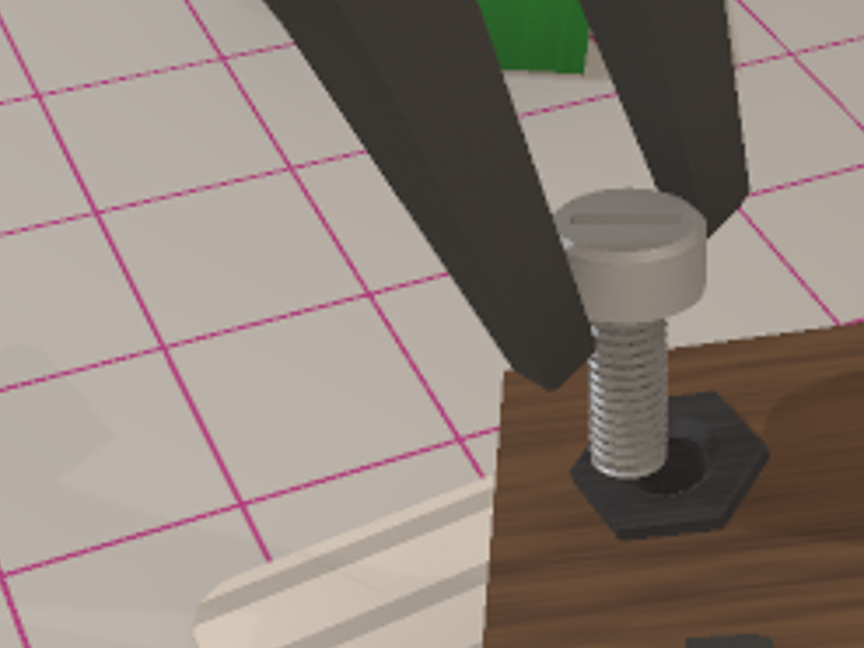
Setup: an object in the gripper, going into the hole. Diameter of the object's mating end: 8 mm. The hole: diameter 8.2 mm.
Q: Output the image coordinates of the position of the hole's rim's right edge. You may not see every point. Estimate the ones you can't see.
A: (704, 445)
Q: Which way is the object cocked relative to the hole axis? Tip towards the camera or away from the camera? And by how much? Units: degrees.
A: Towards, 11°
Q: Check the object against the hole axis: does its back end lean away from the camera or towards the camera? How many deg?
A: Away, 11°
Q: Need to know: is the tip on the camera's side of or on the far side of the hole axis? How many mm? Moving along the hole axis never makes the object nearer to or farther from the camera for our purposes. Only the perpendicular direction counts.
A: Camera's side, 2.9 mm
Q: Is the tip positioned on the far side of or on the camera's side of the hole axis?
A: Camera's side
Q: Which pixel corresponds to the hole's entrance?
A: (666, 455)
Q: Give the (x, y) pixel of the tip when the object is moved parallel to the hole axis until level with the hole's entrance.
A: (635, 484)
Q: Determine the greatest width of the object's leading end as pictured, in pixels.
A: 75 px
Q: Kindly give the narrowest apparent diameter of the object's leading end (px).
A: 41 px
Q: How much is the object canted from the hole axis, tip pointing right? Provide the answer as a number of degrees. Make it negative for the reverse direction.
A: -12
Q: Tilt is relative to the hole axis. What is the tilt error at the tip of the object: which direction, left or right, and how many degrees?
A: Left, 12°
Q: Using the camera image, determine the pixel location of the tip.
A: (628, 458)
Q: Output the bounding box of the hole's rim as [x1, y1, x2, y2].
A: [628, 427, 705, 485]
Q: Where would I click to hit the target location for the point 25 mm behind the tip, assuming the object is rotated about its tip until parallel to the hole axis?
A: (578, 277)
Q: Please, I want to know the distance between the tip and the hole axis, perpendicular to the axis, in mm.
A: 4.9 mm
